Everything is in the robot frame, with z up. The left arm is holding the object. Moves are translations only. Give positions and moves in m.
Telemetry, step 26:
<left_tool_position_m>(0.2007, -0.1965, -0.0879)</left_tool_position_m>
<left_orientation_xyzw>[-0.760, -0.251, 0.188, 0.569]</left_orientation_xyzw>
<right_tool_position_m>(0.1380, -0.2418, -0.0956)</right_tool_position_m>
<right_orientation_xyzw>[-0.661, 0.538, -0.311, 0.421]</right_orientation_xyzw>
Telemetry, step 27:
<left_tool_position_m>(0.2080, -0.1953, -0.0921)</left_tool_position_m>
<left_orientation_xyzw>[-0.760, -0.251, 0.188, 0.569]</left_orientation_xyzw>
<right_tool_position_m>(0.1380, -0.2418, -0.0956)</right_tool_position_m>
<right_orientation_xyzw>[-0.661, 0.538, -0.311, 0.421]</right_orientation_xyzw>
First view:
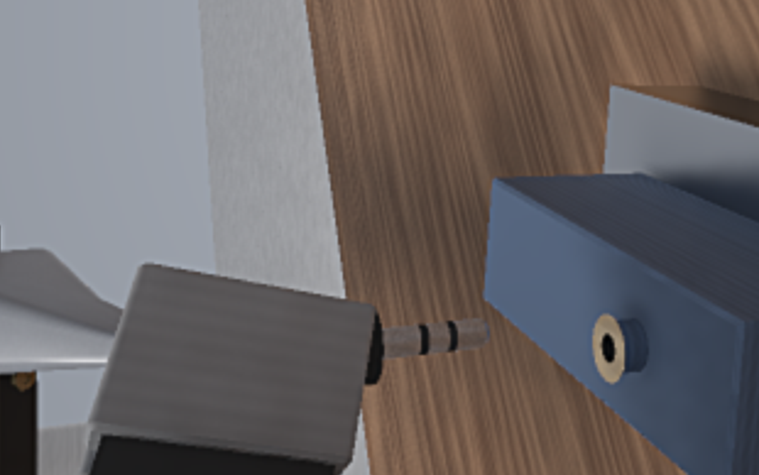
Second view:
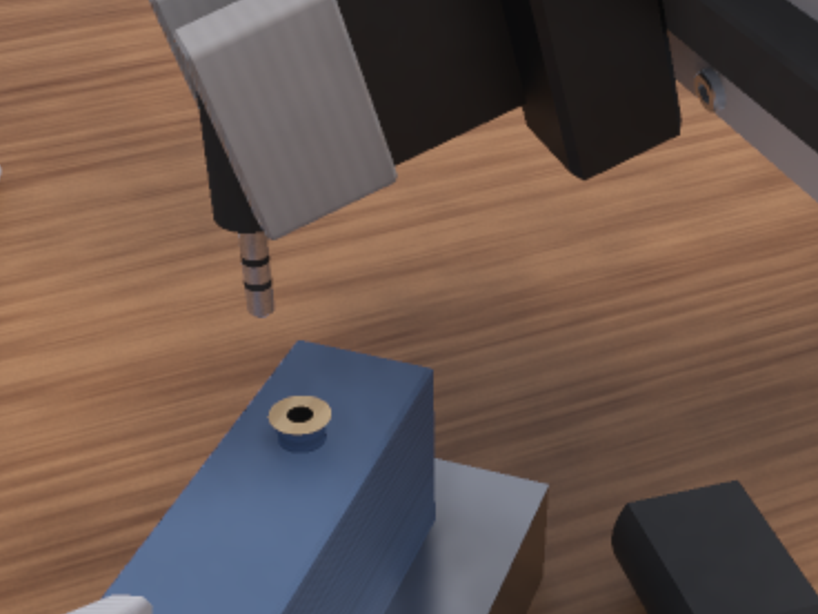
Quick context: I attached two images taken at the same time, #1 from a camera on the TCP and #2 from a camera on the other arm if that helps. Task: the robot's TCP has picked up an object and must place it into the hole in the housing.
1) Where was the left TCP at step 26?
(0.2007, -0.1965, -0.0879)

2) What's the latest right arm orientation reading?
[-0.661, 0.538, -0.311, 0.421]

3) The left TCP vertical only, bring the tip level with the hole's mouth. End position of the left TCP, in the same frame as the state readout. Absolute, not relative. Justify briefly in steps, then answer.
Now at (0.2080, -0.1953, -0.0921)
Move by (0.0000, 0.0000, -0.0167)
x: 0.2080 + 0.0000 = 0.2080
y: -0.1953 + 0.0000 = -0.1953
z: -0.0921 - 0.0167 = -0.1088
Answer: (0.2080, -0.1953, -0.1088)
